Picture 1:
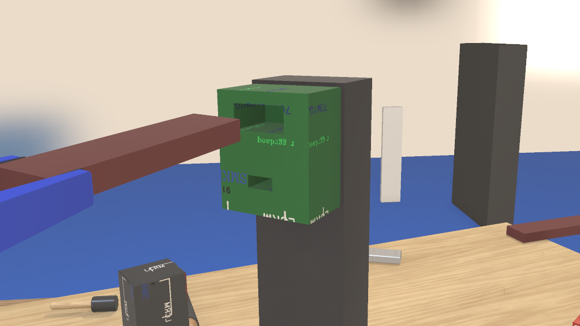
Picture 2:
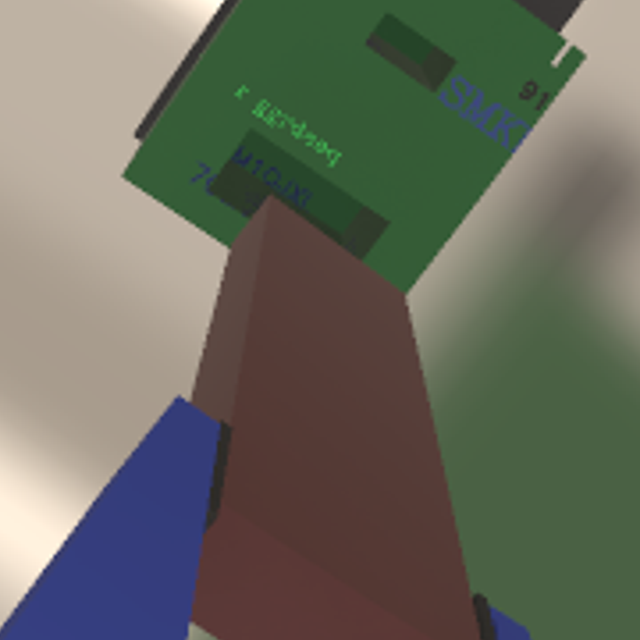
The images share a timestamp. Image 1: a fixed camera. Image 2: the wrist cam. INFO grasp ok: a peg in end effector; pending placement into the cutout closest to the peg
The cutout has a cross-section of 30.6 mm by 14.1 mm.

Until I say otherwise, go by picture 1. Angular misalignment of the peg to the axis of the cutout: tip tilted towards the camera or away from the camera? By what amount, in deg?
Away, 1 degree
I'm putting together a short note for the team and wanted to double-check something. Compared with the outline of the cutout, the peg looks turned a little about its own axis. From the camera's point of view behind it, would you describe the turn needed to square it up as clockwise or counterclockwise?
Counterclockwise
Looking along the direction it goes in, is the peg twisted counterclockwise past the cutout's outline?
No.
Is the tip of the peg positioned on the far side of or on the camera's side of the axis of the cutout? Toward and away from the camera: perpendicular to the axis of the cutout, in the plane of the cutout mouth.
Far side
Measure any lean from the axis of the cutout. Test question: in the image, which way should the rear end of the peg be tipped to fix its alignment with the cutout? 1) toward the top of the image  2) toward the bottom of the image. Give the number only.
1
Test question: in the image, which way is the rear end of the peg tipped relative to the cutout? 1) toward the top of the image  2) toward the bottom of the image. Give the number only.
2
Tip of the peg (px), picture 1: [216, 127]
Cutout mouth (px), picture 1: [258, 118]
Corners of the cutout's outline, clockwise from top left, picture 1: [233, 103], [283, 106], [283, 134], [234, 129]
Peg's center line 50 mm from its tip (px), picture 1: [140, 150]
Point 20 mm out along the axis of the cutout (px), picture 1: [234, 124]
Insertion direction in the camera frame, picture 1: [0.52, -0.20, 0.83]
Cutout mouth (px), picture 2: [298, 206]
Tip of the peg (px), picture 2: [318, 269]
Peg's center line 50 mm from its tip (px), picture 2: [318, 389]
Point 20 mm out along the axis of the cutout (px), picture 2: [297, 240]
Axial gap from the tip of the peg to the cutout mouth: 0.0288 m
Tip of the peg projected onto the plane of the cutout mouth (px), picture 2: [318, 217]
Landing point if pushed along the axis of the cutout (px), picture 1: [251, 118]
